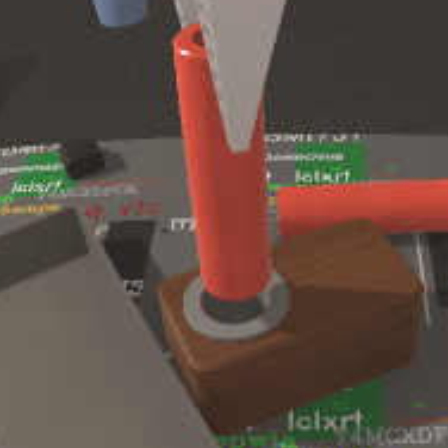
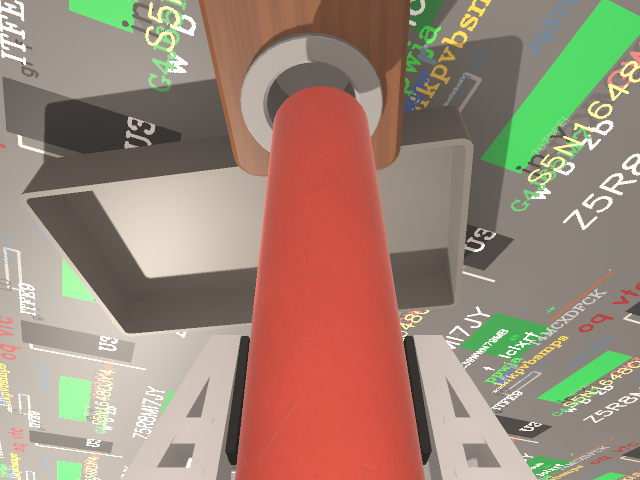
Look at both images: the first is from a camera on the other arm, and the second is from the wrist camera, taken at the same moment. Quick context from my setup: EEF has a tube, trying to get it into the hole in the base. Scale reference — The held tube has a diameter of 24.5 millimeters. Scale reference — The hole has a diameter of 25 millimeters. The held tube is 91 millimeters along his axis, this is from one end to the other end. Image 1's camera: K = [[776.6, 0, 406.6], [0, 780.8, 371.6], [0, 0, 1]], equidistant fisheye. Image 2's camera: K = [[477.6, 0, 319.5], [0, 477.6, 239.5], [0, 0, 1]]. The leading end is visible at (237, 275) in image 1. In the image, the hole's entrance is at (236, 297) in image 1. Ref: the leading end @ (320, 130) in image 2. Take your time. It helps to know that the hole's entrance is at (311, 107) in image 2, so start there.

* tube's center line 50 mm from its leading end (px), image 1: (225, 157)
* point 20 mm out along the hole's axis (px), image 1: (231, 256)
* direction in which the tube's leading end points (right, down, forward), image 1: [-0.08, 0.63, 0.77]
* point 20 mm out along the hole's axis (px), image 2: (310, 149)
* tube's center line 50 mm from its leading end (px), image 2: (324, 279)
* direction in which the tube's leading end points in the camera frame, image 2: [-0.01, -0.70, 0.71]
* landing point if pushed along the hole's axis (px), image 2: (320, 105)
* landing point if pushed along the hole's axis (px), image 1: (239, 301)
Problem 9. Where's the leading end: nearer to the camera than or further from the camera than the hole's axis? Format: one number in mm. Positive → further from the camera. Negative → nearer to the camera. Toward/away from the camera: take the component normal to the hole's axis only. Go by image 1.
-2
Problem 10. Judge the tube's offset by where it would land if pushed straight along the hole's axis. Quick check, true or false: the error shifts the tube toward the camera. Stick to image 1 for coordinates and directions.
True
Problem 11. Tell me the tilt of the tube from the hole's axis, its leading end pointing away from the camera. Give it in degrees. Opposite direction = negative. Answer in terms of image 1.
+1
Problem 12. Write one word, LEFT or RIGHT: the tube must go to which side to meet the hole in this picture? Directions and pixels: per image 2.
LEFT
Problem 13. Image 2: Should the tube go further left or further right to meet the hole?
left
